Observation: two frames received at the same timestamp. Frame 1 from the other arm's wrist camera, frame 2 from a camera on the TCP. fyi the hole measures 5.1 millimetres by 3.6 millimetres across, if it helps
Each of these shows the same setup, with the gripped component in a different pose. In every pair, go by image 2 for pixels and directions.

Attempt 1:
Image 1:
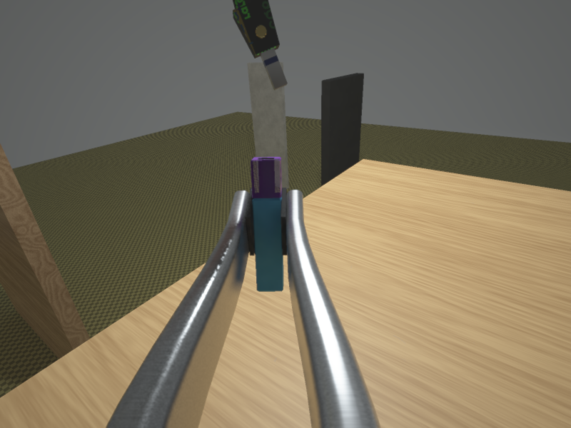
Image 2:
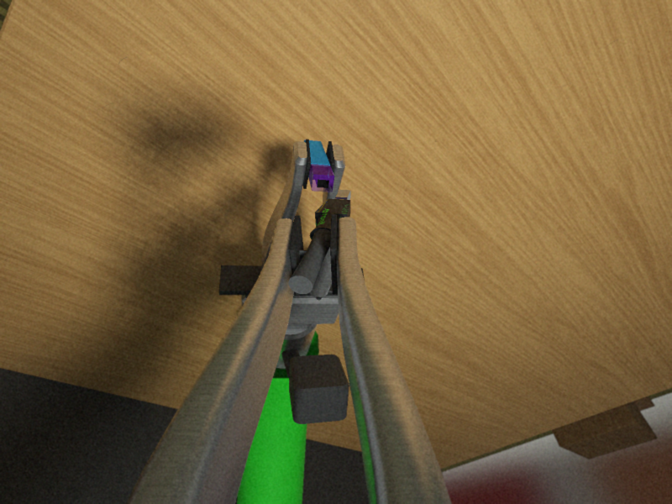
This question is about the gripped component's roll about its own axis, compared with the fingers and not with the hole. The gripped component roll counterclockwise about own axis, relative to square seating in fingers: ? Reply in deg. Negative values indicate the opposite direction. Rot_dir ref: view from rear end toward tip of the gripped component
0
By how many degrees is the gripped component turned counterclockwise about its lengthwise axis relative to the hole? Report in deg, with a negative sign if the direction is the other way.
10
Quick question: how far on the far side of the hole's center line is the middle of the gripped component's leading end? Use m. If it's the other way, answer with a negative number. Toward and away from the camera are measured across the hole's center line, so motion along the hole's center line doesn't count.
-0.0036
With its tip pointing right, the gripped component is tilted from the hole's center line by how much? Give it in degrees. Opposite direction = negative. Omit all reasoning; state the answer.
19
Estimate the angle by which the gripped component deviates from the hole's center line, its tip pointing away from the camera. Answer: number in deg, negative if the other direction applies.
10

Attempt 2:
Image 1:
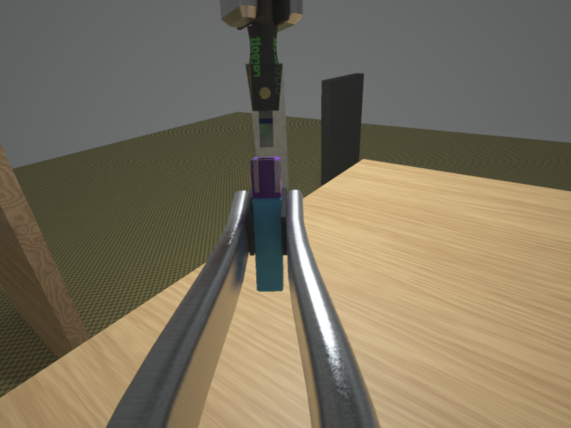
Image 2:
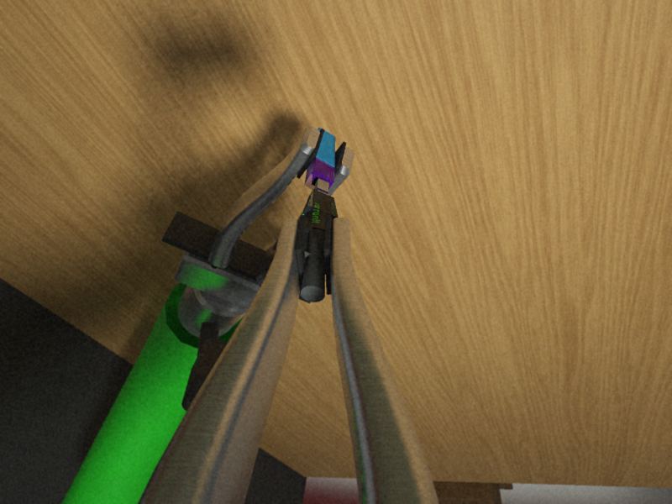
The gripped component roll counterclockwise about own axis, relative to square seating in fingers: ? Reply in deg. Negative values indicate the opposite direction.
-28
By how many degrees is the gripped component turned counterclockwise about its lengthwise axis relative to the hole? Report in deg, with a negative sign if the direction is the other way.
5
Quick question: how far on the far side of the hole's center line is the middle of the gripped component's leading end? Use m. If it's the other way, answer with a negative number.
-0.0020
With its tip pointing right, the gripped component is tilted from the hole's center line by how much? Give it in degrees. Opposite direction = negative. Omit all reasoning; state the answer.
0
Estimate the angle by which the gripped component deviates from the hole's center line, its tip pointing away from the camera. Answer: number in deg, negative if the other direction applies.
0

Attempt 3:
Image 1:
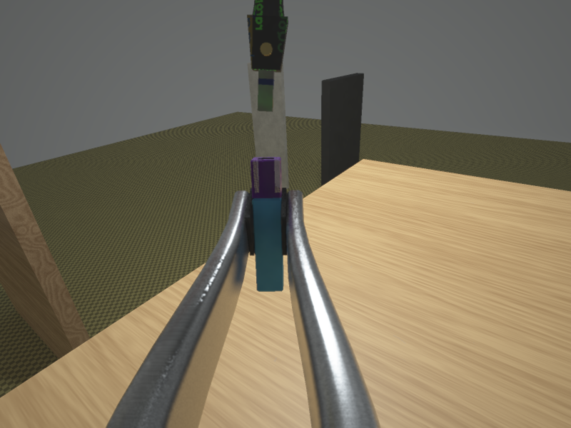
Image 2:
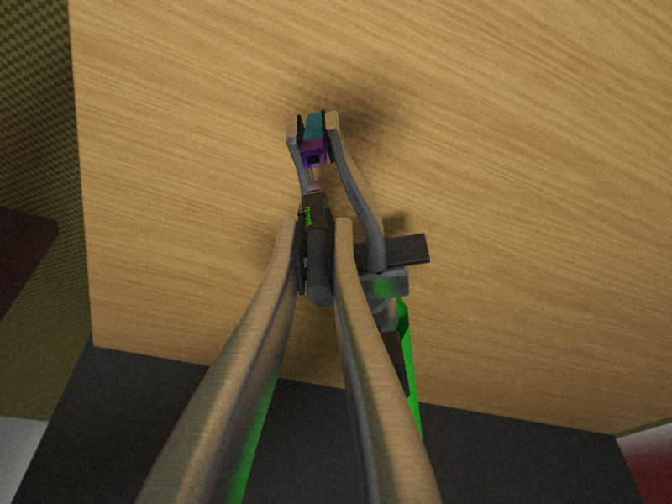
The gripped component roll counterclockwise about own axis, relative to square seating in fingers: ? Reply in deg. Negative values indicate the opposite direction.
9
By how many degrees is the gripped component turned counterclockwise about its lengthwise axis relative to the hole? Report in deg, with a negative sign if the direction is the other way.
-1
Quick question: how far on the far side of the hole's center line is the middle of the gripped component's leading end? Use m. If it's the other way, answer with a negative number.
0.0032
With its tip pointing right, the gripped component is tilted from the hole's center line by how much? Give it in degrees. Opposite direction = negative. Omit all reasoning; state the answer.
-4
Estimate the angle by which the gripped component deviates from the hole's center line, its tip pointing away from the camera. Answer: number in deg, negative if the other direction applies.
1

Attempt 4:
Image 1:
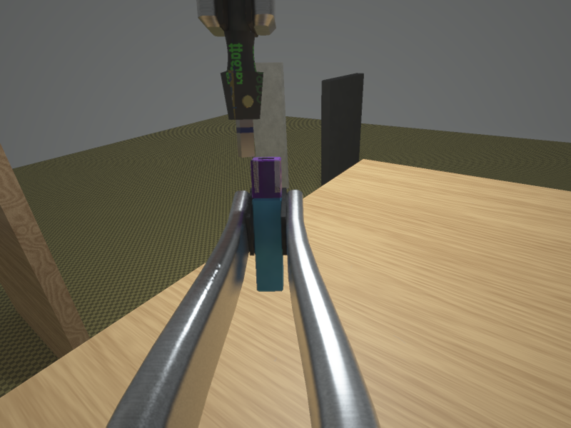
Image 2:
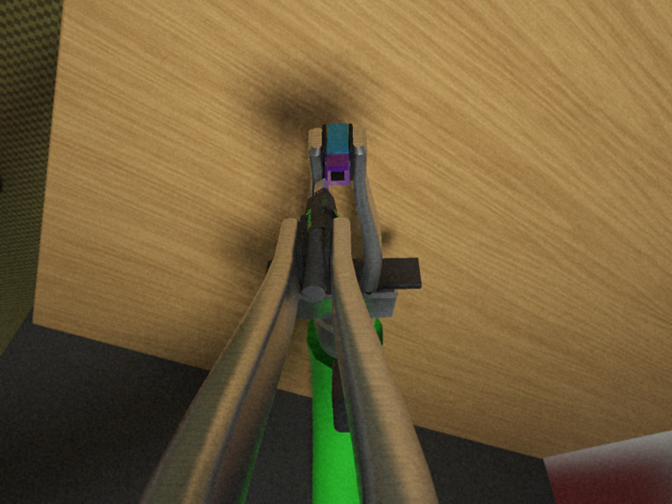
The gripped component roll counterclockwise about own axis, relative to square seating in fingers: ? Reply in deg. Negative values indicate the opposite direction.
32
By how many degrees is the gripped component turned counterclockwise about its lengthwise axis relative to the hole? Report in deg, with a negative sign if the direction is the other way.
32
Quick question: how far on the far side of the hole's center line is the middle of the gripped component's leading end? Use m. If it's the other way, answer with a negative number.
0.0029
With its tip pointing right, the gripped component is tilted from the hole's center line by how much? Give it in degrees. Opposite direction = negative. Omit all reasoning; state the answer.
0
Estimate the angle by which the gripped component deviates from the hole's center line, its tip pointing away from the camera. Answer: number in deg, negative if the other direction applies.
0

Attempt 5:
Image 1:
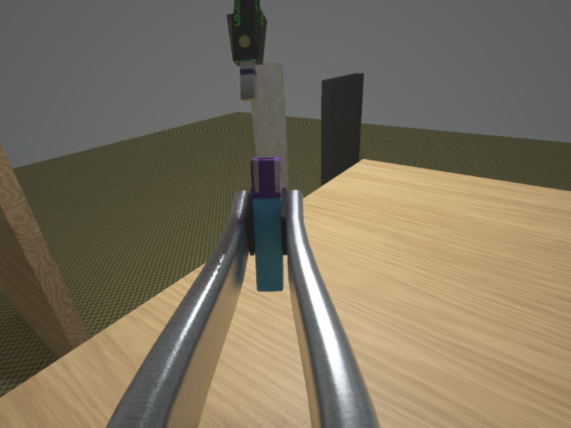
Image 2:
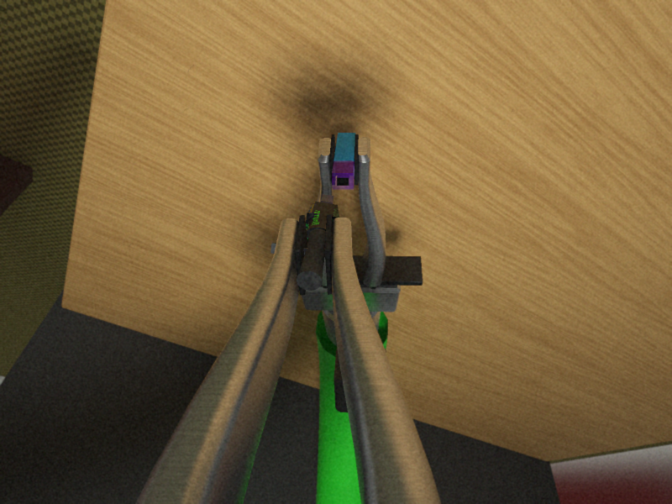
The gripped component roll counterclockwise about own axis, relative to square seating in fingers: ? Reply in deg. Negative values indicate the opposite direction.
-10
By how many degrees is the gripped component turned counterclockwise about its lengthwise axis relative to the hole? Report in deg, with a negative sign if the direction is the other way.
-10
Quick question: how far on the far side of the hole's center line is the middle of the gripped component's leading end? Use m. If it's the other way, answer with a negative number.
-0.0016
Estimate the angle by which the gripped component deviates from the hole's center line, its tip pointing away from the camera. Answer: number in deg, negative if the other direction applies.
10

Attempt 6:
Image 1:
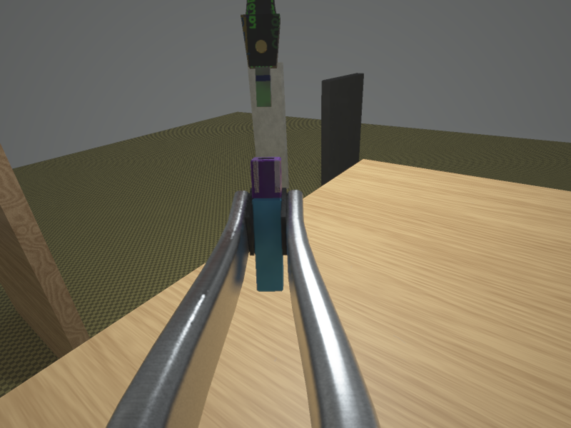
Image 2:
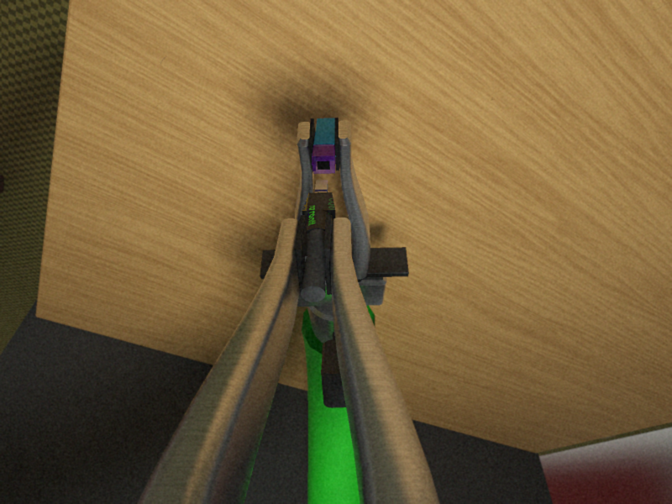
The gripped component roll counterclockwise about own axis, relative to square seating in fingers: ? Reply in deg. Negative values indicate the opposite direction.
0
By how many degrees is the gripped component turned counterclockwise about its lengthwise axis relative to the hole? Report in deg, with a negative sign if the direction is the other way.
0
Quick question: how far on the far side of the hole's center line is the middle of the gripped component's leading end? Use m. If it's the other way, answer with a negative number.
0.0000
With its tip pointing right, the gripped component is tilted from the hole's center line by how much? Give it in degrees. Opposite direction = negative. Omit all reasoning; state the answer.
0
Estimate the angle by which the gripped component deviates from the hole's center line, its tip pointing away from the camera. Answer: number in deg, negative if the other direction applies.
0
